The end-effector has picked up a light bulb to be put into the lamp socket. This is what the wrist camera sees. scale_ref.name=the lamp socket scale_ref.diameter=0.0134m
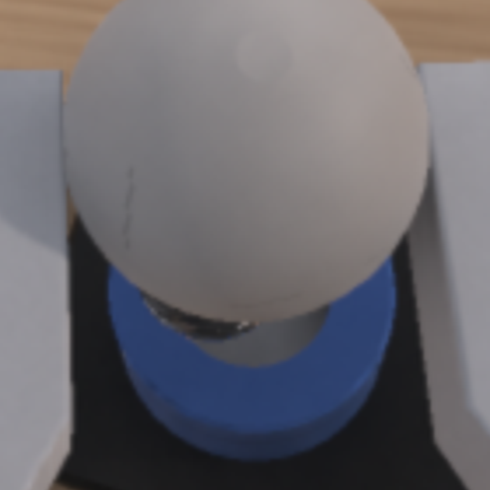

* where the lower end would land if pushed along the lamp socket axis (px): [210, 297]
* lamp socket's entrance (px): [250, 285]
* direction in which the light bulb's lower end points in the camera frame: [-0.01, 0.49, 0.87]
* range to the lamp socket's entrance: 13.7 cm
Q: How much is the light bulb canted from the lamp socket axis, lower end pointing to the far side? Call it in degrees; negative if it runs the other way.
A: -3
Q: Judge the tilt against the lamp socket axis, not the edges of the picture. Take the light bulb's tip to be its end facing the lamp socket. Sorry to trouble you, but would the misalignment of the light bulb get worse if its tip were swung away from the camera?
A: No
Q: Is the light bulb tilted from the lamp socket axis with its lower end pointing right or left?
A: left
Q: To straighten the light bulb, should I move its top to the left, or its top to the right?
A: Top to the left
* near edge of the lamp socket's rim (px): [254, 366]
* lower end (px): [208, 270]
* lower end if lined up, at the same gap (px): [250, 258]
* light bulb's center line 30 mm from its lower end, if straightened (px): [196, 133]
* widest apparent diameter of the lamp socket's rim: 163 px
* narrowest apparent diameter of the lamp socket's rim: 157 px
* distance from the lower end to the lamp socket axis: 3 mm
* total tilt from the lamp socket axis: 7°
